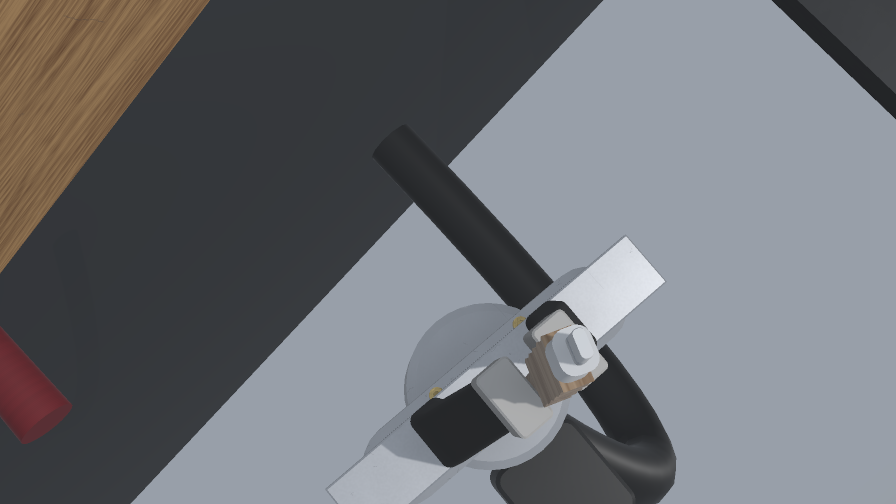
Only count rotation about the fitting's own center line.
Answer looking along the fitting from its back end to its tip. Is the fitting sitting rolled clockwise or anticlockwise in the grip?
anticlockwise

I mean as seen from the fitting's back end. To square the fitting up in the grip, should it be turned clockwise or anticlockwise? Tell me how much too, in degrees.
19.3° clockwise
